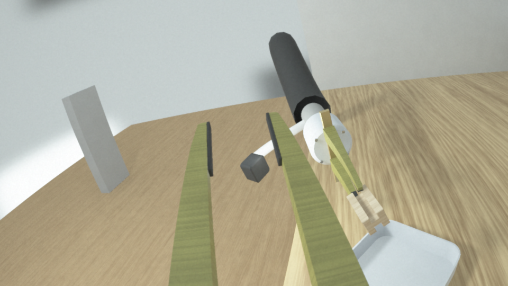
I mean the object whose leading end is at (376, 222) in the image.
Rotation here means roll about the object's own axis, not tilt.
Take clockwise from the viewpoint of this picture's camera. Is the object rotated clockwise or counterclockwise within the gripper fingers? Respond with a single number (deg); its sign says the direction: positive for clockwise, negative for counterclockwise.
-18.2
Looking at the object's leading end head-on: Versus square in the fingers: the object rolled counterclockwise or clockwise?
Counterclockwise
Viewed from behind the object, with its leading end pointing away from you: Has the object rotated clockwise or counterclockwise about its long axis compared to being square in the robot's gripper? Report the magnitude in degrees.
18.2° clockwise
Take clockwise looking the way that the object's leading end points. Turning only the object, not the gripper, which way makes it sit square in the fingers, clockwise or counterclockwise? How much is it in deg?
18.2° counterclockwise
